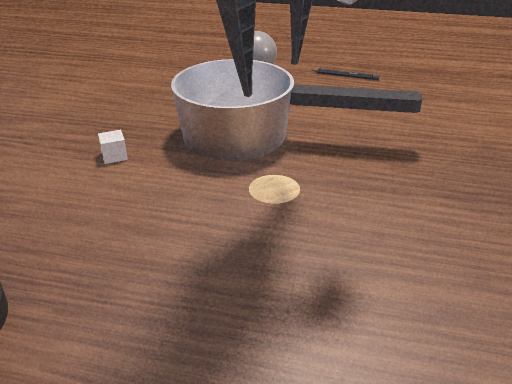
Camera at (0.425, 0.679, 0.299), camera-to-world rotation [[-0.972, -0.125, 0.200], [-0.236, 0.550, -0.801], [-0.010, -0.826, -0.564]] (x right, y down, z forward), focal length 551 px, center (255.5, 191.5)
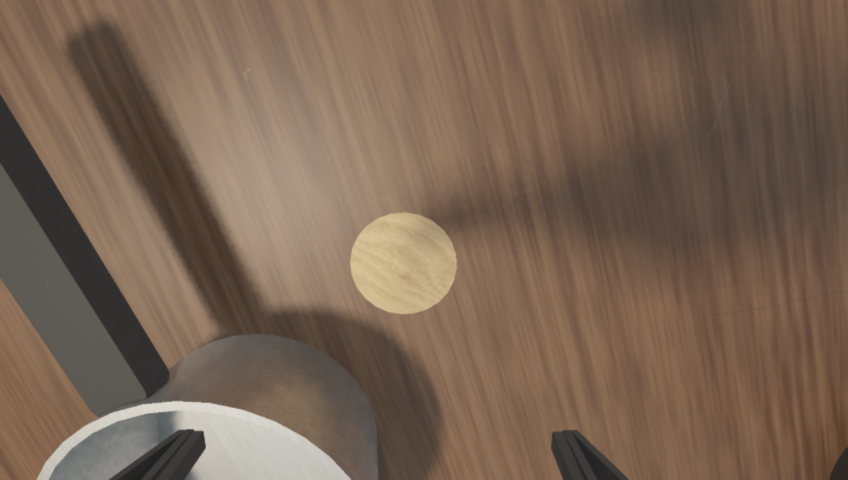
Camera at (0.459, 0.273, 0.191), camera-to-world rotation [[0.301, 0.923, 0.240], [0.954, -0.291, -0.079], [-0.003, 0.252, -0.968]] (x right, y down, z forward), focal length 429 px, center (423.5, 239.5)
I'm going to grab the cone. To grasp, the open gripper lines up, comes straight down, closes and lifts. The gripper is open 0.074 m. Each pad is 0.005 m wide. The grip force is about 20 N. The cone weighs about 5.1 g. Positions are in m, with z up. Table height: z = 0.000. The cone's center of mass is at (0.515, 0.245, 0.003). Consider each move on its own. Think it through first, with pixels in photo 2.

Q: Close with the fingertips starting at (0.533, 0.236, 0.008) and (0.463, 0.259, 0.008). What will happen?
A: Open fingertips: (397, 311) and (396, 147)
Their height above the table: 0.008 m
Way in: clear.
The fingers overlap it by 0.005 m from their tips.
They meet a corner or a slope.
That's too steep for friction to hold.
Answer: It slips out of the fingers as they lift.

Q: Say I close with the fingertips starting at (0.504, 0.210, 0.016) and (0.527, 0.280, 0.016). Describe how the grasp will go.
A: Open fingertips: (317, 276) and (489, 276)
Their height above the table: 0.016 m
Way in: clear.
Between the pads: nothing. They close 0.003 m short of it.
Answer: The fingers miss it, and close on air.
